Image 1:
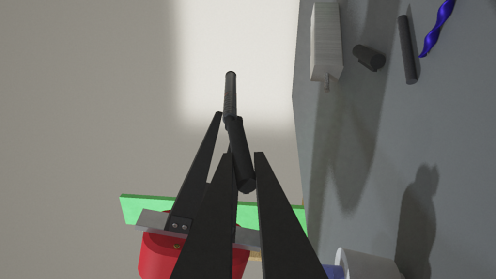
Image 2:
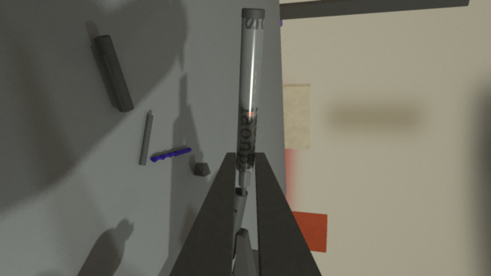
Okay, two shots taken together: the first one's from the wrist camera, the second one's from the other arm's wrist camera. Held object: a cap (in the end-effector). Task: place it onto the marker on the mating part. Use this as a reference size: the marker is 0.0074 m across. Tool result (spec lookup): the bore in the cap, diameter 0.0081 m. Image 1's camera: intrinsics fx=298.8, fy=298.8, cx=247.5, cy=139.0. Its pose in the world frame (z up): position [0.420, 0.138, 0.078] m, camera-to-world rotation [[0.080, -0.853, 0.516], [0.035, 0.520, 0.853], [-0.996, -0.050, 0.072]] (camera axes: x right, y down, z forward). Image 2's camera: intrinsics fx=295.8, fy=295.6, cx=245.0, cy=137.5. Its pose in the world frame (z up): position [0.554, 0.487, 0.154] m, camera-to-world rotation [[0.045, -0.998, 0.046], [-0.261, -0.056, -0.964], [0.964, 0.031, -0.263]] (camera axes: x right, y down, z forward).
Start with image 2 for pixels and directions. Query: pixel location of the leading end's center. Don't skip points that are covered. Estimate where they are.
[239, 191]
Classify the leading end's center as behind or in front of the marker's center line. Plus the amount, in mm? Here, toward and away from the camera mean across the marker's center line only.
Behind, 7.4 mm
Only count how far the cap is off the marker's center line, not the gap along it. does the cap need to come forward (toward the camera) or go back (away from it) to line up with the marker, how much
forward, 7.4 mm
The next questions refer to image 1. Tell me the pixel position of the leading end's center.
[235, 126]
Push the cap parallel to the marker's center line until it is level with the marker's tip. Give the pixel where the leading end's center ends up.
[235, 124]
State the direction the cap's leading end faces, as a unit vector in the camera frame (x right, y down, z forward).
[-0.15, -0.59, 0.80]
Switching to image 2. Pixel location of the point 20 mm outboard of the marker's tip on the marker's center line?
[242, 220]
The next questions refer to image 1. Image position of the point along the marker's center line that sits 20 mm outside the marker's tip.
[228, 149]
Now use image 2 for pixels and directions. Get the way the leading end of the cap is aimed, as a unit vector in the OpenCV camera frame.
[0.17, -0.91, -0.38]
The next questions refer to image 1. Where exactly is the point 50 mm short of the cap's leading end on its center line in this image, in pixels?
[246, 179]
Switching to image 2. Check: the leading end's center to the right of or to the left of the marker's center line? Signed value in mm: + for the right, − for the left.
-2.4
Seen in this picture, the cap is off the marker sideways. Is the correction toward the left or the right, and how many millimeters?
Toward the right, 2.4 mm
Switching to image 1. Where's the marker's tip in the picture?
[229, 133]
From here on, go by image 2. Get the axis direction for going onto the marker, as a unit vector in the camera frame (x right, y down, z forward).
[0.05, -0.91, -0.41]
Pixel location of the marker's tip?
[243, 194]
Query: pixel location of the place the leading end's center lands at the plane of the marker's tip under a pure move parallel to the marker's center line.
[240, 187]
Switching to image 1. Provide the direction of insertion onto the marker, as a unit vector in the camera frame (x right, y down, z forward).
[-0.04, -0.54, 0.84]
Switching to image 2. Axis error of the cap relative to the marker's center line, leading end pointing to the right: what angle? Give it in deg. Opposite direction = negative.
7
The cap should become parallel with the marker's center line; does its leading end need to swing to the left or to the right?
Left
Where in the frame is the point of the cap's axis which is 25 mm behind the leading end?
[234, 222]
